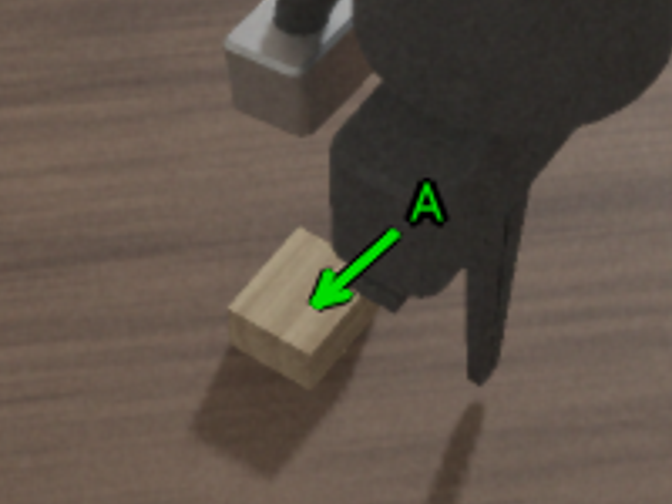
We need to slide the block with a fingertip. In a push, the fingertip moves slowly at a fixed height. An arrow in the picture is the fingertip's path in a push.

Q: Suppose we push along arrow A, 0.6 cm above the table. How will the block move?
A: It slides along with almost no turn.
